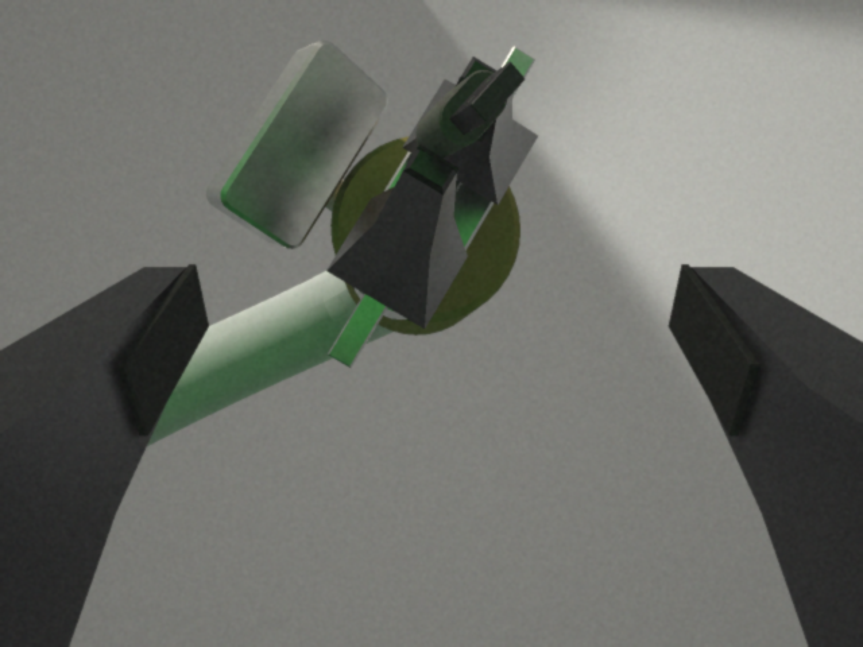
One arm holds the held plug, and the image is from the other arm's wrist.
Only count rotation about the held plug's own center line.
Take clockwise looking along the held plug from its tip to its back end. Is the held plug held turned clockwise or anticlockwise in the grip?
clockwise
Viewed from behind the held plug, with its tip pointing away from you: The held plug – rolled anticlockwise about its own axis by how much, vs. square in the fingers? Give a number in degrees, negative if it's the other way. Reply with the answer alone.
10.6
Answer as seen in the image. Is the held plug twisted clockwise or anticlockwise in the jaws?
clockwise
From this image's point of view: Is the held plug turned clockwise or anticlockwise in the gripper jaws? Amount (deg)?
clockwise, 10.6°
